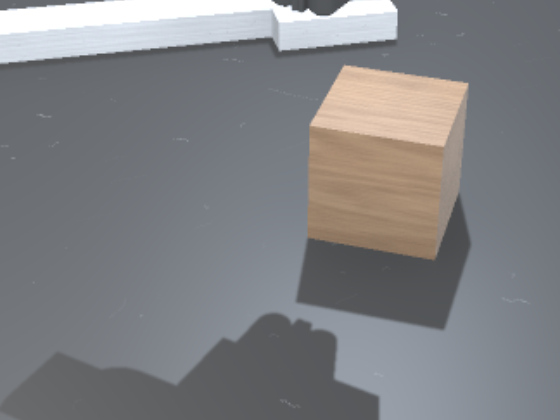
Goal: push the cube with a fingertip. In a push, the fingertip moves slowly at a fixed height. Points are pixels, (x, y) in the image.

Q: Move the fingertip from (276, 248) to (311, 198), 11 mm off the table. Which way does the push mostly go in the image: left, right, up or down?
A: up

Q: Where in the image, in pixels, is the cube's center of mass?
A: (388, 160)

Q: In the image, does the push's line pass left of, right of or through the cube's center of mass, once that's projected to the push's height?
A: Left of it

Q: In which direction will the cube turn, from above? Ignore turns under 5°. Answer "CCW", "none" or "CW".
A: CW
